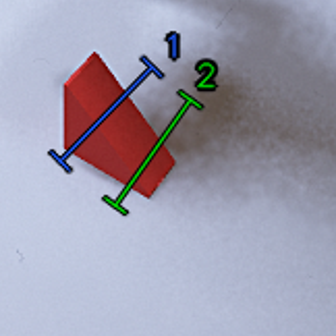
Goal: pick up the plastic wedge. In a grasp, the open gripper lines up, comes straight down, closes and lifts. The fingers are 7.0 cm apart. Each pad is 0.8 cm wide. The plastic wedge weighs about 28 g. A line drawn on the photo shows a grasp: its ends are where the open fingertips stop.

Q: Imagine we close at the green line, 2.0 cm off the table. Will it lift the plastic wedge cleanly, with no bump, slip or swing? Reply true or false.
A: false
